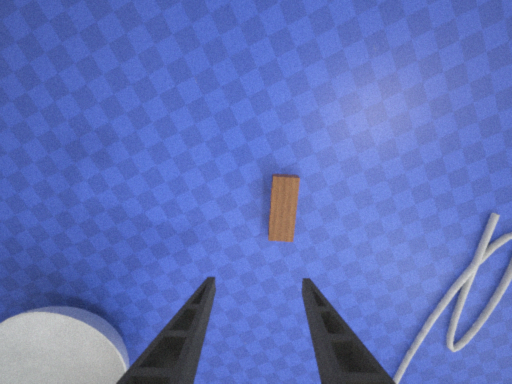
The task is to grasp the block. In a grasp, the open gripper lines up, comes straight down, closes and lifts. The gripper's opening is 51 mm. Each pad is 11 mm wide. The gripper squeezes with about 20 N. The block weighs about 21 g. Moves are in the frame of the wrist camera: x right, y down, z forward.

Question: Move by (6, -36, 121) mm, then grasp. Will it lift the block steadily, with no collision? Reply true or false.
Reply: false

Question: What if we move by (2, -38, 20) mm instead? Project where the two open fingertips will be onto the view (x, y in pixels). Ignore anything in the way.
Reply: (223, 216) and (298, 217)

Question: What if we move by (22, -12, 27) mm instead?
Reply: (252, 251) and (325, 252)

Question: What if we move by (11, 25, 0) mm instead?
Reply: (234, 326) and (320, 328)

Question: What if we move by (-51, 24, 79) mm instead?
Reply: (175, 276) and (229, 277)
